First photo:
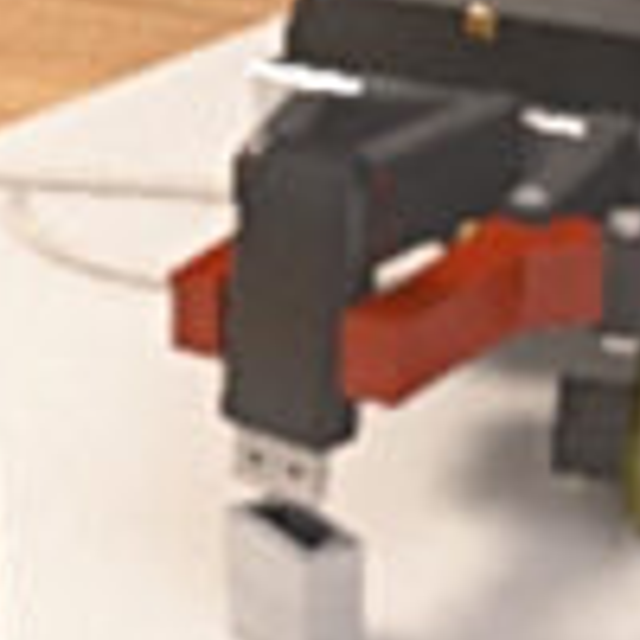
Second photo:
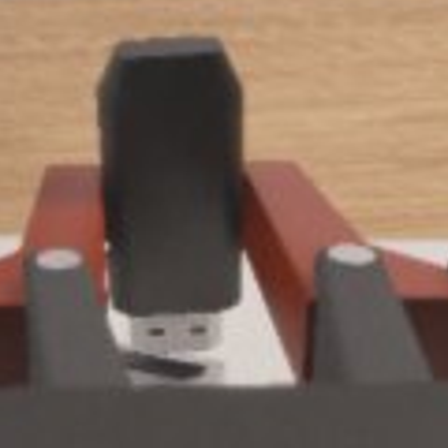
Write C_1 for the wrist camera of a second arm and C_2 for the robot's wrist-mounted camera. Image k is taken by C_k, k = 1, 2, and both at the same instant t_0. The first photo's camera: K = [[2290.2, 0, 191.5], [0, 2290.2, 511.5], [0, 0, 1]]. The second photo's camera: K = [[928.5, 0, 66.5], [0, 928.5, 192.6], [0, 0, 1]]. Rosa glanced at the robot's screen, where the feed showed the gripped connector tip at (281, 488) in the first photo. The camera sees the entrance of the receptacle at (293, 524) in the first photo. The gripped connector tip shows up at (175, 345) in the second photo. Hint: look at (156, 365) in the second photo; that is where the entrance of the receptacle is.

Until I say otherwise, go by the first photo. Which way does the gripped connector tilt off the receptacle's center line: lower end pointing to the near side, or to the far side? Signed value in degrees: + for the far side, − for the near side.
-5
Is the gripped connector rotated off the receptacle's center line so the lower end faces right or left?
Left
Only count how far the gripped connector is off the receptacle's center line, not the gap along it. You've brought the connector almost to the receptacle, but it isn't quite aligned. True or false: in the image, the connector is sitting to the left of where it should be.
True
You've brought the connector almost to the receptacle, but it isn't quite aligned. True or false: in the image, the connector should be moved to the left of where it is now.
False
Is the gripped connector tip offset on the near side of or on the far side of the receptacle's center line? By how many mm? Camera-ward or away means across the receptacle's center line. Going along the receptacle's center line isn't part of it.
Far side, 3 mm
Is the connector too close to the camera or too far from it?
Too far
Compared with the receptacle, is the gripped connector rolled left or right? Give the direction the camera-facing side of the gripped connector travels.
Right
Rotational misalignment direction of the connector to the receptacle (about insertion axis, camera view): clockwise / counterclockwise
counterclockwise
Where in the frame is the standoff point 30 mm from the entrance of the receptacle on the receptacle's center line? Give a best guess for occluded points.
(290, 326)
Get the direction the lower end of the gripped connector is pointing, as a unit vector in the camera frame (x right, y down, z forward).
[-0.08, 0.91, 0.41]
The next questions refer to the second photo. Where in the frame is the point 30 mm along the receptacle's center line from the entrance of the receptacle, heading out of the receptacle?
(157, 186)
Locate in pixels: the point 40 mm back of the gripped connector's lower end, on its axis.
(169, 104)
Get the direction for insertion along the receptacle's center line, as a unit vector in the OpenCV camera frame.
[0.03, 0.94, 0.35]
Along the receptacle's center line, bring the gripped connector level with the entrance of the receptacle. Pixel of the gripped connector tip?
(175, 369)
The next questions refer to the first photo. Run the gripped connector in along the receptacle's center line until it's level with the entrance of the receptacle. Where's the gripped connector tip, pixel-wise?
(281, 515)
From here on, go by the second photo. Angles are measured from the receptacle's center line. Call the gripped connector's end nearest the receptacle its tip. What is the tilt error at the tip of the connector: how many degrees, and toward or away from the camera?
7° away from the camera
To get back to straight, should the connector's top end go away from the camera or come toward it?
Away
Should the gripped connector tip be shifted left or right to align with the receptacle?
Left
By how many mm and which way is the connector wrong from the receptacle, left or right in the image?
3 mm right
